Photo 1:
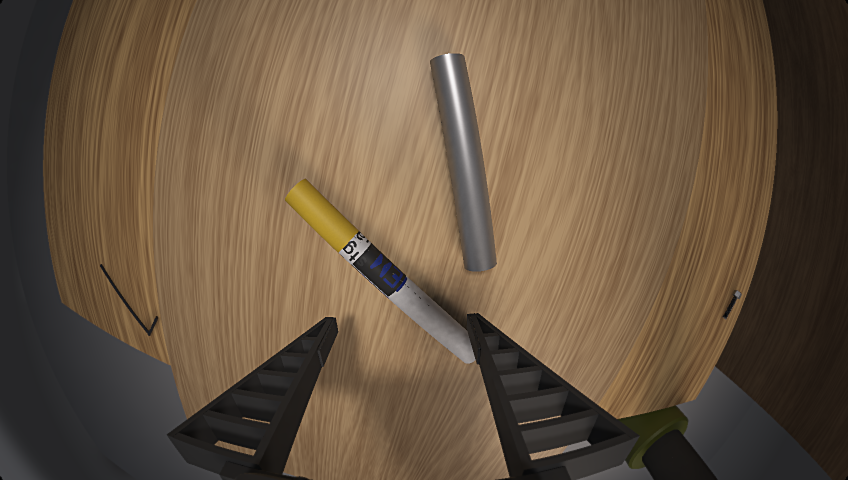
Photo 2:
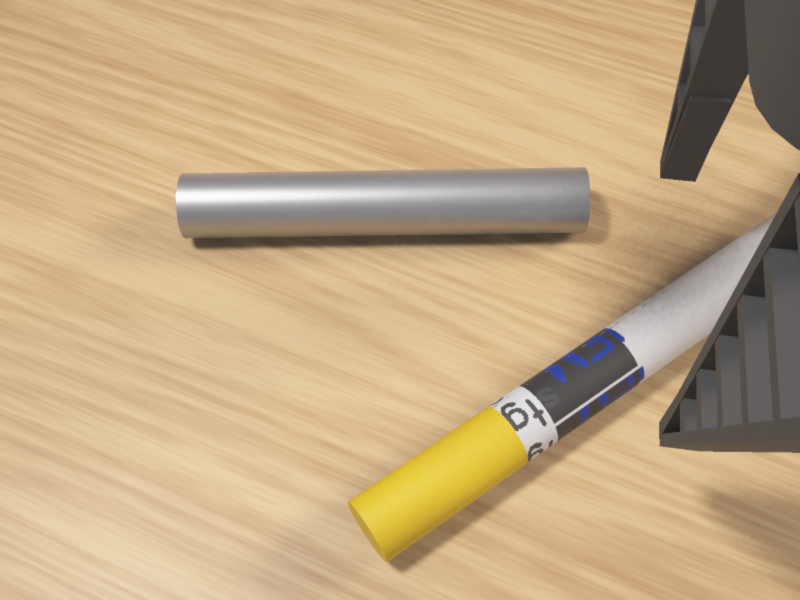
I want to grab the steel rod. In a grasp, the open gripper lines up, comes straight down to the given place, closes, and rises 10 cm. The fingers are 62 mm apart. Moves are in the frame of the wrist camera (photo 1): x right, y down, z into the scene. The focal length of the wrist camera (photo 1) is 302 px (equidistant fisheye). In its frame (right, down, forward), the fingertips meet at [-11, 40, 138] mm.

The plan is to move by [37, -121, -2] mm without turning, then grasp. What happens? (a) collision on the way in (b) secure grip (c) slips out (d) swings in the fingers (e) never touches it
b
